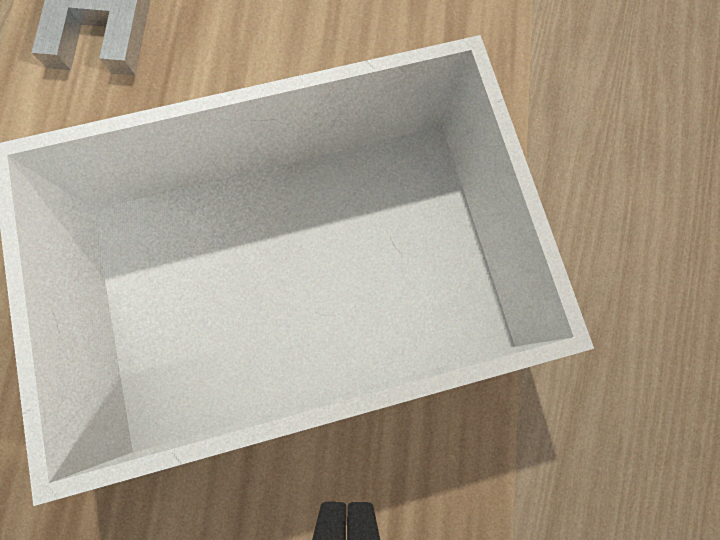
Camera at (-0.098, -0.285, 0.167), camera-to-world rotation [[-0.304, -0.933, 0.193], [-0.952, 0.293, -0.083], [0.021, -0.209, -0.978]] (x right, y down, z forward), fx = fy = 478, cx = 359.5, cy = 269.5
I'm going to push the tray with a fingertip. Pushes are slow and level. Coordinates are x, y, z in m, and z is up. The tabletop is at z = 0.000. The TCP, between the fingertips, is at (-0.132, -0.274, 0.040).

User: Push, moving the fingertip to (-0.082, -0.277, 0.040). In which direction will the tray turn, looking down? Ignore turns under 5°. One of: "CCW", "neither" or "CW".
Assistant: neither
